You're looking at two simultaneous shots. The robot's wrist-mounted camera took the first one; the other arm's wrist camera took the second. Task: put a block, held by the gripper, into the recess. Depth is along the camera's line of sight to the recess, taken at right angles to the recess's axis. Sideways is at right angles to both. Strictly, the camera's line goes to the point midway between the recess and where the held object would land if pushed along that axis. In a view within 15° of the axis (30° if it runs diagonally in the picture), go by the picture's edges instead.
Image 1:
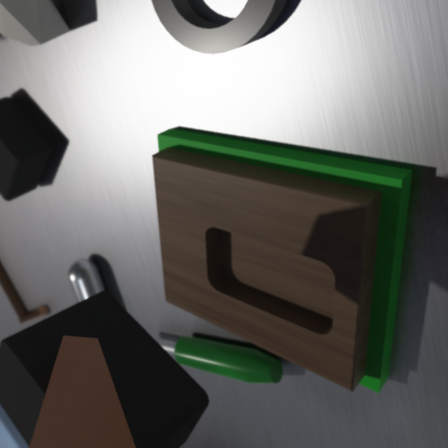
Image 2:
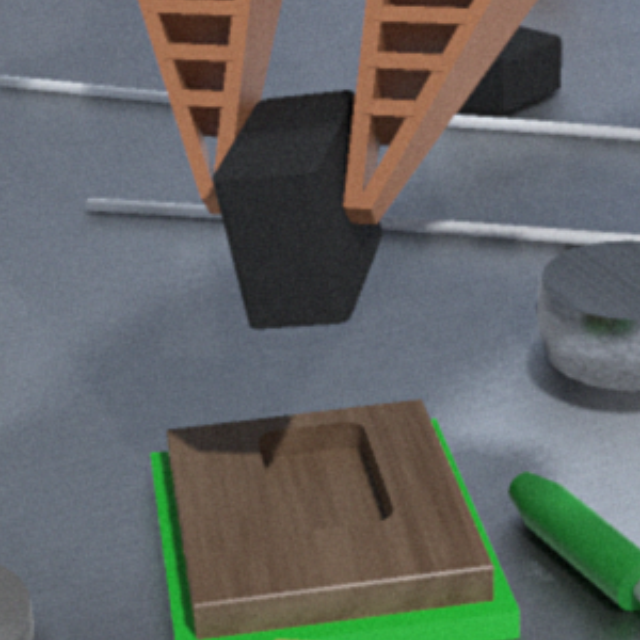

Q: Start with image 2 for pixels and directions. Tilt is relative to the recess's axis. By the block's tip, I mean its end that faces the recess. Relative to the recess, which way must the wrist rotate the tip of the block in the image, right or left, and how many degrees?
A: Left, 9 degrees

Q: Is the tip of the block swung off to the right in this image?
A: Yes.

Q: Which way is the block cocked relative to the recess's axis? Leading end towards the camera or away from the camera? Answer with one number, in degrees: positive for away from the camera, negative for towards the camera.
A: 1

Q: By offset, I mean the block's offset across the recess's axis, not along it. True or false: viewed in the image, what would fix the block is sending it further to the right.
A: False

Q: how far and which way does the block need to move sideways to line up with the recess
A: 0.8 mm left

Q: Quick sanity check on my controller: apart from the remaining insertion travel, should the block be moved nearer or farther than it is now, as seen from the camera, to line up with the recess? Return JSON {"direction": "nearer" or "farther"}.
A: {"direction": "farther"}

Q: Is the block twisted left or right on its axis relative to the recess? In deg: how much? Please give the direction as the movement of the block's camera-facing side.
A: left, 22 degrees
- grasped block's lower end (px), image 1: (141, 363)
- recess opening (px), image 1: (263, 278)
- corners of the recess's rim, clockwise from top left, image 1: (204, 223), (336, 266), (331, 339), (208, 287)
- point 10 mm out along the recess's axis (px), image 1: (240, 298)
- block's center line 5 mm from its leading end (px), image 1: (124, 374)
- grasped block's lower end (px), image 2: (318, 279)
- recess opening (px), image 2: (323, 474)
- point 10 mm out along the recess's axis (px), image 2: (320, 423)
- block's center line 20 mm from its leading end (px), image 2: (292, 162)
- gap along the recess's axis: 38.6 mm
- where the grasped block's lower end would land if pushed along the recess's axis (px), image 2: (328, 486)
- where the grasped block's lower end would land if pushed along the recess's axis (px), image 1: (248, 273)
